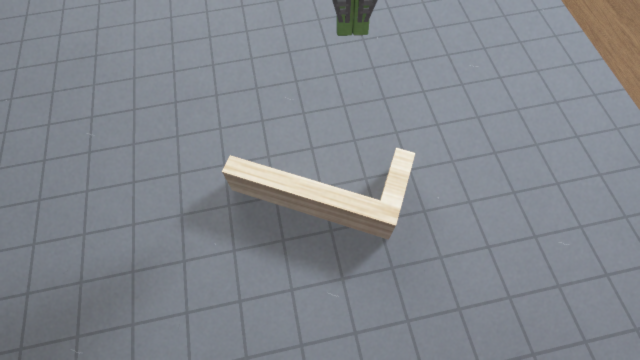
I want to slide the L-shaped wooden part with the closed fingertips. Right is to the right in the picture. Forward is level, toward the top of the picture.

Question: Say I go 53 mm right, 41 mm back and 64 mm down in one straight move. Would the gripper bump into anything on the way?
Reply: No
